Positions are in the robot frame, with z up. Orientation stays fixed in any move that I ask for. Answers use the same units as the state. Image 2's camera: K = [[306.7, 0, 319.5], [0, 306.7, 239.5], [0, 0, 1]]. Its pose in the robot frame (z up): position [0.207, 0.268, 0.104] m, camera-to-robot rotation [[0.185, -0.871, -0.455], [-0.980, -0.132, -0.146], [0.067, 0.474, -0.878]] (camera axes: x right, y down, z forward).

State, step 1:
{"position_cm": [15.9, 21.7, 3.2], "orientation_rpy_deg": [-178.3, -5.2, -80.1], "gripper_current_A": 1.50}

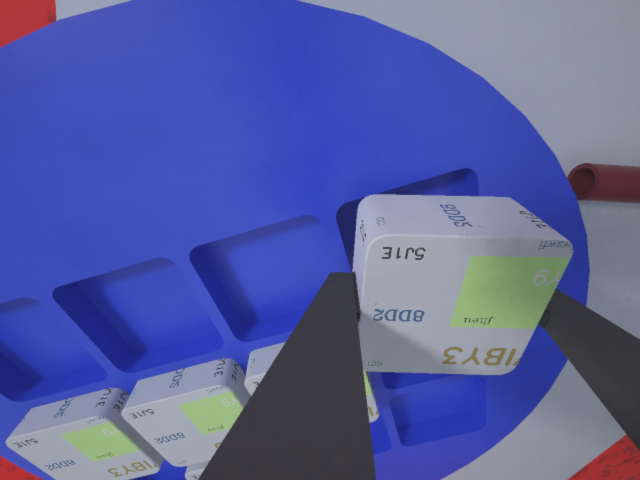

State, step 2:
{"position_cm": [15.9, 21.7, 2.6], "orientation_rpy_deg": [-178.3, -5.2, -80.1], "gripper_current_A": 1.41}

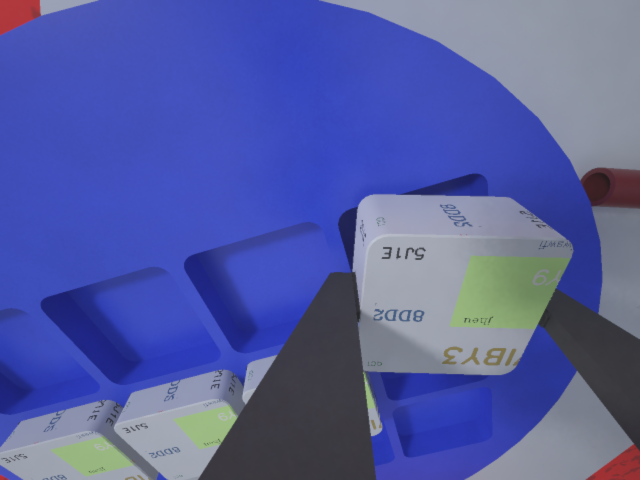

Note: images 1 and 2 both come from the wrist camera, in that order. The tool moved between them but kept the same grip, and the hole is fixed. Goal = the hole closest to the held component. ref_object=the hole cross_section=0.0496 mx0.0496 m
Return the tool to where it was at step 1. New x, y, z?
[15.9, 21.7, 3.2]
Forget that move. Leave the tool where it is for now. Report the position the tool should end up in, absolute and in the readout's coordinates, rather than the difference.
[15.9, 21.7, 2.6]
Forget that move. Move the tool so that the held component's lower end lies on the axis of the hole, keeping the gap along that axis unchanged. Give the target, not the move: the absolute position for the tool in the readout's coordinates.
[15.9, 21.7, 2.6]
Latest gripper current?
1.41 A
